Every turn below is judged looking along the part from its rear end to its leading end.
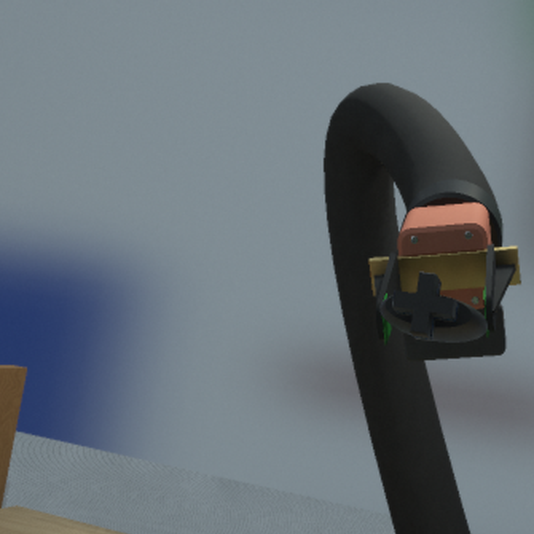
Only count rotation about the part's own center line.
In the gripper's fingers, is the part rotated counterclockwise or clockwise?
counterclockwise

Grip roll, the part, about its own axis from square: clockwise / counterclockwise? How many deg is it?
13° counterclockwise

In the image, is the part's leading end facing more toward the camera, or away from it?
toward
